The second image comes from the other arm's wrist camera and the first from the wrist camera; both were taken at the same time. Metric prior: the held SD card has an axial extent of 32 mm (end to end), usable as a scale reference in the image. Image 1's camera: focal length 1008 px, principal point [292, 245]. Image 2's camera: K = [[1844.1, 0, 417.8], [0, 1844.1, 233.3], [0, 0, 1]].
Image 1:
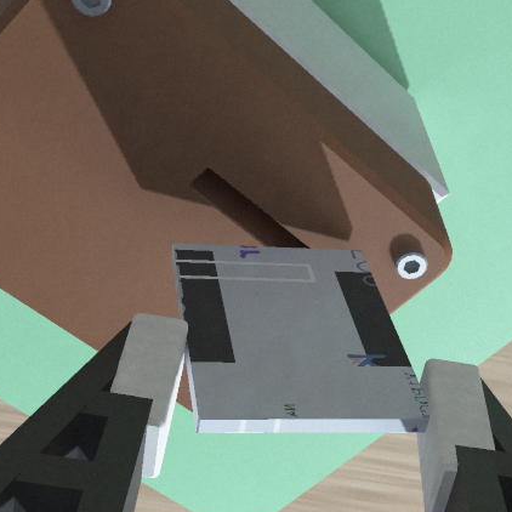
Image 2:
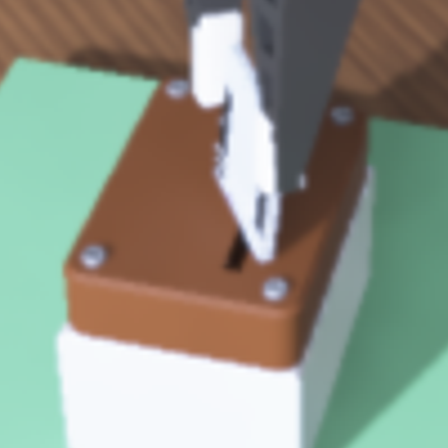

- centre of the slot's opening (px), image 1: [273, 235]
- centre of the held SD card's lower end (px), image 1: [267, 253]
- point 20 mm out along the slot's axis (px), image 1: [282, 336]
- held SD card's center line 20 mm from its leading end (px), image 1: [296, 351]
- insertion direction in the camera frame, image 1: [-0.07, -0.57, 0.82]
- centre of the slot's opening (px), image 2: [249, 225]
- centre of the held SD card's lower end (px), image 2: [242, 215]
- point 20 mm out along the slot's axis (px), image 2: [249, 142]
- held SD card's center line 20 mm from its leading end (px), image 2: [251, 137]
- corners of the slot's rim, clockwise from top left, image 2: [258, 182], [276, 185], [240, 271], [222, 268]
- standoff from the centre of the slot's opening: 2 mm
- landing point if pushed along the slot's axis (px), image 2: [242, 225]
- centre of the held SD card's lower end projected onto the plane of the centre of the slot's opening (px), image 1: [266, 242]
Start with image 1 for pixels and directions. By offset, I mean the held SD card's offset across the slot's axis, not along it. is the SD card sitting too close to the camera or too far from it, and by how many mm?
too far from the camera, 1 mm
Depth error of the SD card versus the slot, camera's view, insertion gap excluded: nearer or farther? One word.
farther
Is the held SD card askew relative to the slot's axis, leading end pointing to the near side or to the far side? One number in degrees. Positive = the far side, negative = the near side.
2
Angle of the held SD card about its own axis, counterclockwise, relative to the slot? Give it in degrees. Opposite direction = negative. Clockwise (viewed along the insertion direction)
36
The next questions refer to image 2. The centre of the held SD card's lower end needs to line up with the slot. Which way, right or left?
right
